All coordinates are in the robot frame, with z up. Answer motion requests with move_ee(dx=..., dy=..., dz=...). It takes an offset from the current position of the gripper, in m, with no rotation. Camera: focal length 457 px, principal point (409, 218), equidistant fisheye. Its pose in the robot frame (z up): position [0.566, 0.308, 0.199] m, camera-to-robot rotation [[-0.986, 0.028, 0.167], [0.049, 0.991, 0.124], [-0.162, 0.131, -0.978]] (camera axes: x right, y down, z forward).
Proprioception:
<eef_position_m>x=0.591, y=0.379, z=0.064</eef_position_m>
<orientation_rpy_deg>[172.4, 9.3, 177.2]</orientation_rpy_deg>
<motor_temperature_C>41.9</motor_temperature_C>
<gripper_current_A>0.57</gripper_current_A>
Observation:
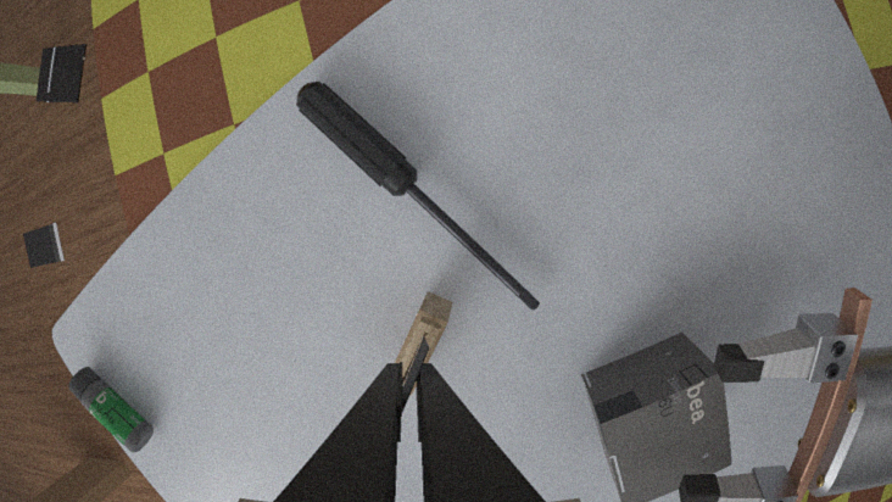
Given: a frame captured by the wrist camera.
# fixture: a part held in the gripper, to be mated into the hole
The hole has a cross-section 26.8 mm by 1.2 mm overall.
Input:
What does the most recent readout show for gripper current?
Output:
0.57 A
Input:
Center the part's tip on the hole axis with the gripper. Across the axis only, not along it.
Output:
move_ee(dx=0.000, dy=0.000, dz=0.000)
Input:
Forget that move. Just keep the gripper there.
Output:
move_ee(dx=0.000, dy=0.000, dz=0.000)
